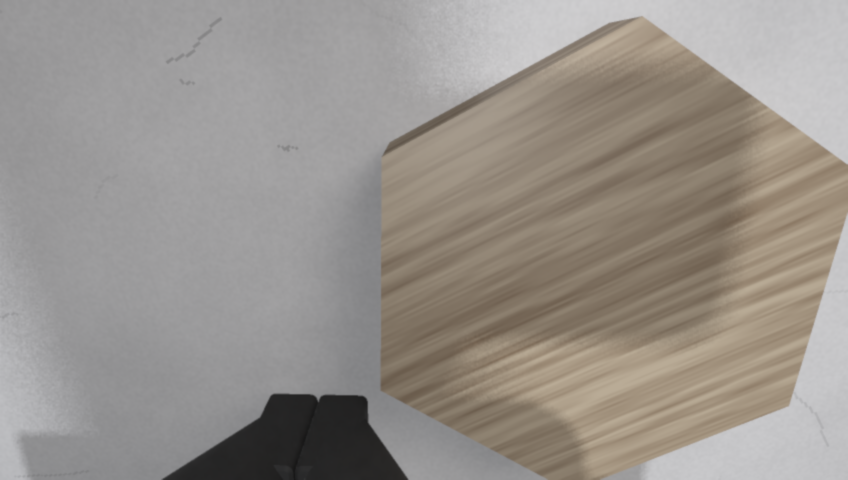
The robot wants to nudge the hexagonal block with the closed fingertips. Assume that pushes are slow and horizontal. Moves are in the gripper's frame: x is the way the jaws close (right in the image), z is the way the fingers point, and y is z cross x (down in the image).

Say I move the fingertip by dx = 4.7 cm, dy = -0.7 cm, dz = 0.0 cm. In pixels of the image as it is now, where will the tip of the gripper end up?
(601, 405)

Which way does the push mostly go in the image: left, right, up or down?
right

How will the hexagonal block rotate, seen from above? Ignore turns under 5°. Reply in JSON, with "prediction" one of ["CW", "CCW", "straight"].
{"prediction": "CCW"}
